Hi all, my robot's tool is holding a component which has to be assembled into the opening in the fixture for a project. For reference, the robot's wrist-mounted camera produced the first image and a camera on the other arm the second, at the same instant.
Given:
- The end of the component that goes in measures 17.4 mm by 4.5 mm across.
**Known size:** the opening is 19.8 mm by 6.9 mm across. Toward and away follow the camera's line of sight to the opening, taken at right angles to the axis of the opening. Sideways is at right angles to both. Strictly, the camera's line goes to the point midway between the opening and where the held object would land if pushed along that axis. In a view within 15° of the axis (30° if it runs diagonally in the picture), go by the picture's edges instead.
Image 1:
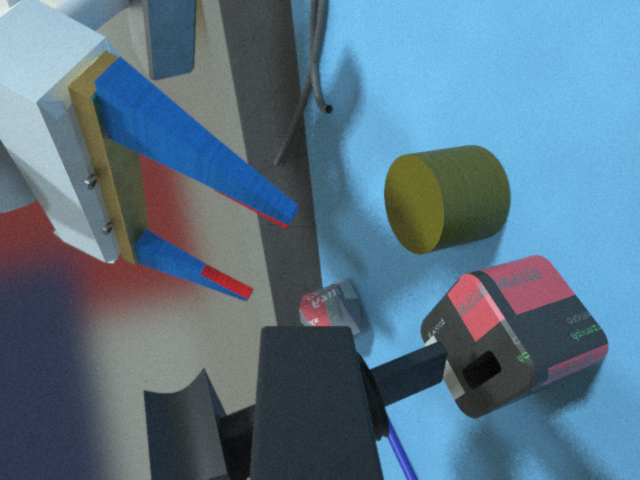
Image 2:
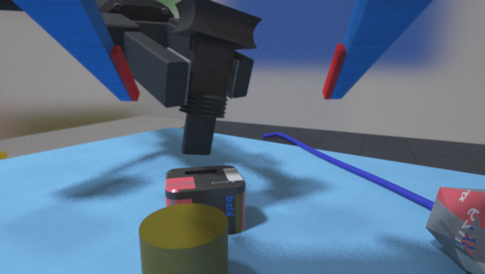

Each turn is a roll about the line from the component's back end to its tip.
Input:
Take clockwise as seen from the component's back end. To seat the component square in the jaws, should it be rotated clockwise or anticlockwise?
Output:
Anticlockwise
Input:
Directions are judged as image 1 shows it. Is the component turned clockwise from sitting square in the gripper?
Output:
Yes
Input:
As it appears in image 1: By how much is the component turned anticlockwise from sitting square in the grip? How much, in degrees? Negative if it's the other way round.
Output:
-12
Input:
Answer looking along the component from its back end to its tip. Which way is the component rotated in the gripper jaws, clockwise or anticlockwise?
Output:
Clockwise
